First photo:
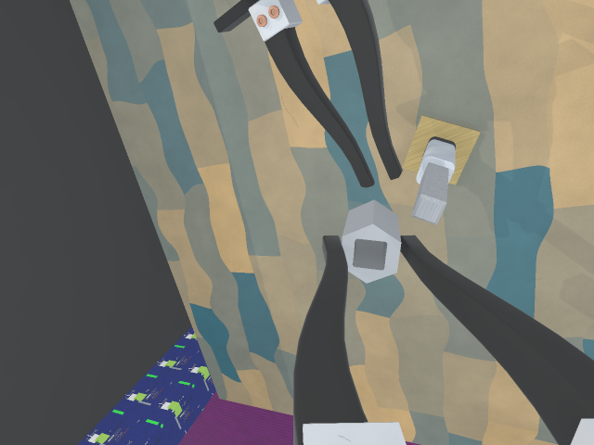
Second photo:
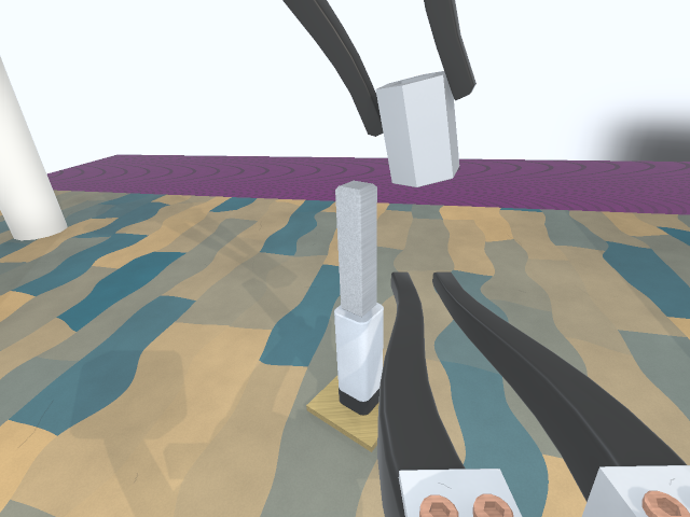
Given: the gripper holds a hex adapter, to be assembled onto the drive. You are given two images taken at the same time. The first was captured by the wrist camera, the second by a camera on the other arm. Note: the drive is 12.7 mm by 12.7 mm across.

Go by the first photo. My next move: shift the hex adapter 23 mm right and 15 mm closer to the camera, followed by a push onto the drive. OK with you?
Not yet. Tilt the hex adapter's tail end 9° left and 7° farther from the camera, pivoting on its leading end. Turn it 13° clockwise, as seen from its tail end. Then make that move, and slide it straight on.
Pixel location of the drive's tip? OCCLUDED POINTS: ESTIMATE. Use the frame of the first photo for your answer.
(428, 210)
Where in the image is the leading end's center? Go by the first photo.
(371, 225)
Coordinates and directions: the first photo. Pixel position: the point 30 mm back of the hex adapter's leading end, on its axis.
(370, 249)
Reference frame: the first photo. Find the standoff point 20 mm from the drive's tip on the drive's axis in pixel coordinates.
(425, 228)
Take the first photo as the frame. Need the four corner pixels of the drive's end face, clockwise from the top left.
(421, 197), (444, 205), (435, 224), (413, 216)
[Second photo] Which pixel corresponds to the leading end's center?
(425, 175)
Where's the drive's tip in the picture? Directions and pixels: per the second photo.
(356, 184)
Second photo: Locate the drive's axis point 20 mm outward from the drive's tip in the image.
(355, 133)
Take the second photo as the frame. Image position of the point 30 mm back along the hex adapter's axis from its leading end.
(415, 95)
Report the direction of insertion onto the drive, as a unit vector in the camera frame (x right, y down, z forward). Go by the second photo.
[0.04, 0.89, 0.45]
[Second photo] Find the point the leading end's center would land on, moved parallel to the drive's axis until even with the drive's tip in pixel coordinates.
(425, 183)
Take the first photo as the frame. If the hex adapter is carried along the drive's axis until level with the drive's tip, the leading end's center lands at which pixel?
(372, 222)
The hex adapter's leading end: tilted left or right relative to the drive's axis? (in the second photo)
right
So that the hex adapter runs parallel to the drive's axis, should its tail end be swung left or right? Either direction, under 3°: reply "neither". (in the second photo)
right
